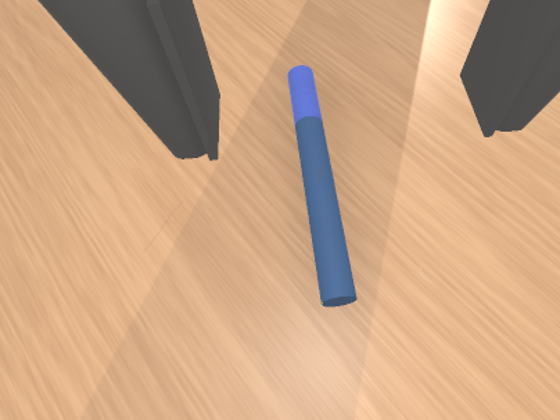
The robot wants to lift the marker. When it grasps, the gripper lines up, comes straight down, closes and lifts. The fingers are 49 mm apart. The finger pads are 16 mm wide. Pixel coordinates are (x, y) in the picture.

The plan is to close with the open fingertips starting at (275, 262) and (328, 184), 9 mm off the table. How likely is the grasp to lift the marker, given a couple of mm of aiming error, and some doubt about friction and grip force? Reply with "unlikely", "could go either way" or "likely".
unlikely
